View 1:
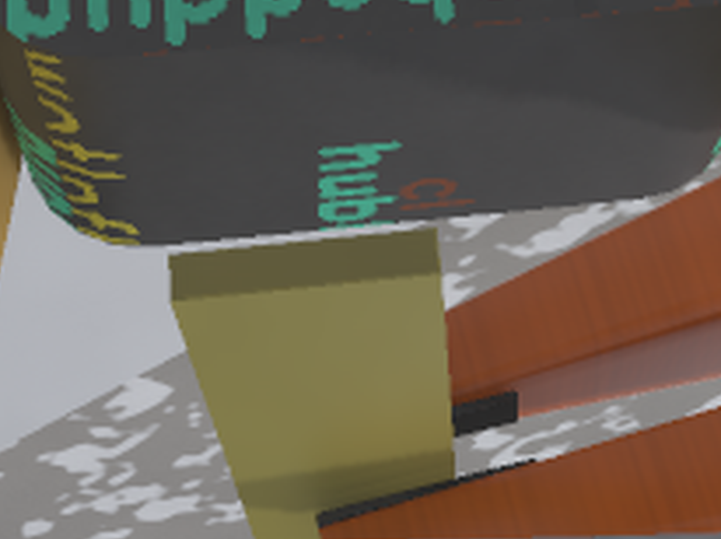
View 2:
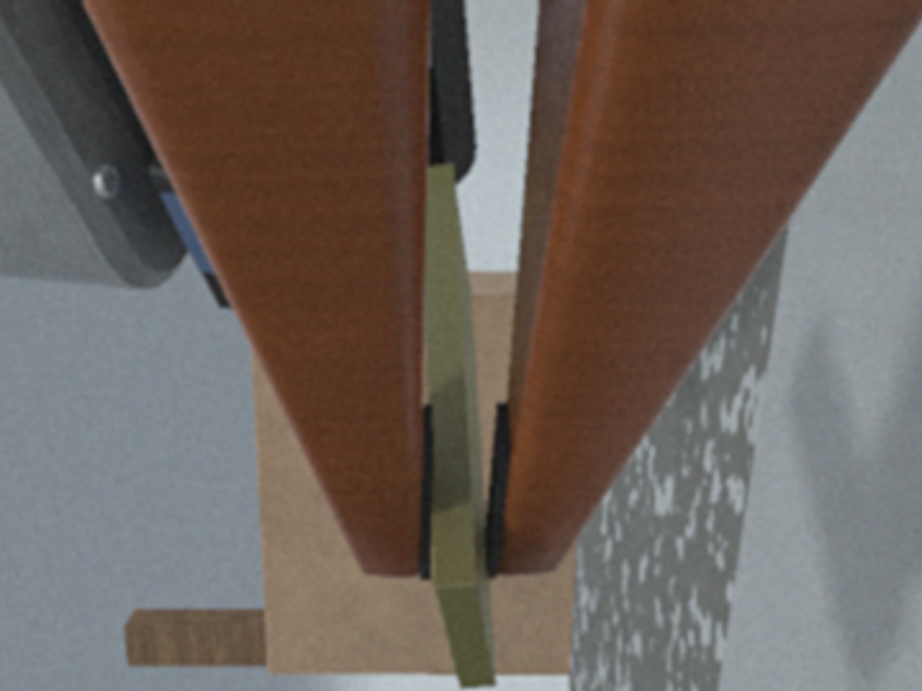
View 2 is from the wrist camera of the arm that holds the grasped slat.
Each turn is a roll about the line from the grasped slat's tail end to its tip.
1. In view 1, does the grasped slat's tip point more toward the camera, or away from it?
Toward
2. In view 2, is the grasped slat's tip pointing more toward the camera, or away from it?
Away
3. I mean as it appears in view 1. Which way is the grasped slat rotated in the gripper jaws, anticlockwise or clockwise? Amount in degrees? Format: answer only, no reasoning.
9 degrees clockwise
